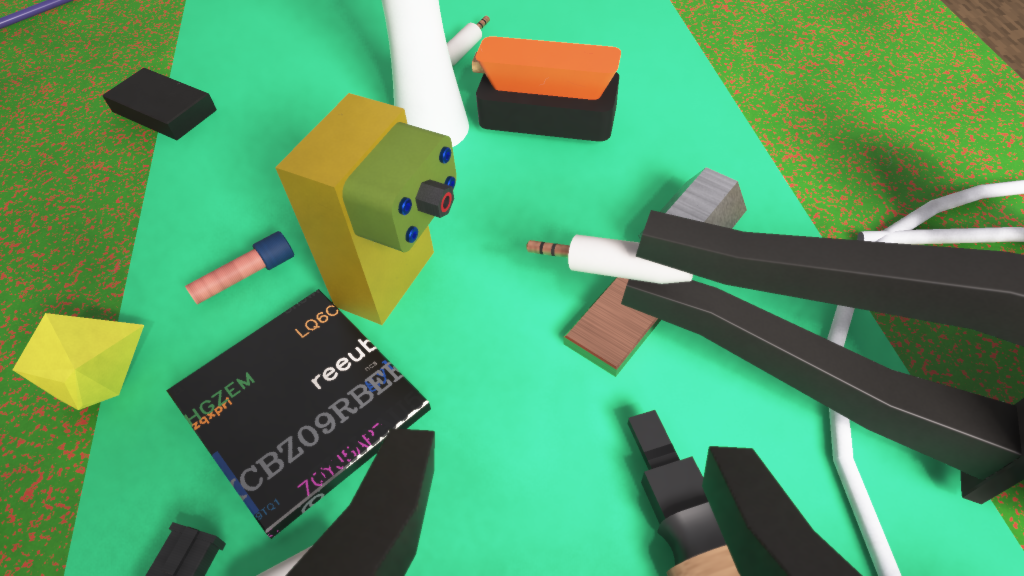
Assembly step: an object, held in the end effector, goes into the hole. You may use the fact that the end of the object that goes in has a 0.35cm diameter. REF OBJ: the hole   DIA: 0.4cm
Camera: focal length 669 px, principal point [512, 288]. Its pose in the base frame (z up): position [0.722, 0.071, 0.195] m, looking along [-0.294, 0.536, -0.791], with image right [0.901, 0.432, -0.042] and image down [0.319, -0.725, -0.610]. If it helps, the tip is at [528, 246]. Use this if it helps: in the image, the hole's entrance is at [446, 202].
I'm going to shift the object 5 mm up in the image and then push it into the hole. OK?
No. Tilt the object's rear end 10° down in the image and 6° away from the camera, pivoting on its tip. Then make that move, and slide it straight in.
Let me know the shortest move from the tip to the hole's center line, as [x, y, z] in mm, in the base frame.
[0.0, 3.7, 2.9]
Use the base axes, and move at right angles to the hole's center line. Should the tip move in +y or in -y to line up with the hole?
+y
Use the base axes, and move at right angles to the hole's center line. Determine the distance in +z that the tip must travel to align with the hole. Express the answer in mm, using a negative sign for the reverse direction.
3
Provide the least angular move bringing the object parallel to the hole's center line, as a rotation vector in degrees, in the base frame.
[0, 11, -4]
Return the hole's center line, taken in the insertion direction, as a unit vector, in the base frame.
[-1.00, 0.00, 0.00]
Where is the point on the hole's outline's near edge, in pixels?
[443, 201]
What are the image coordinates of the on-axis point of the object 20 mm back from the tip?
[595, 255]
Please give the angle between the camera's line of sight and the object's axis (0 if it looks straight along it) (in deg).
67°
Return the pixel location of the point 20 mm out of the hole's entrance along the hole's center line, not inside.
[507, 222]
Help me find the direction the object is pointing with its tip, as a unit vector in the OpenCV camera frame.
[-0.91, -0.15, 0.40]
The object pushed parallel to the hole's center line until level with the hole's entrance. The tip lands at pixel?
[441, 217]
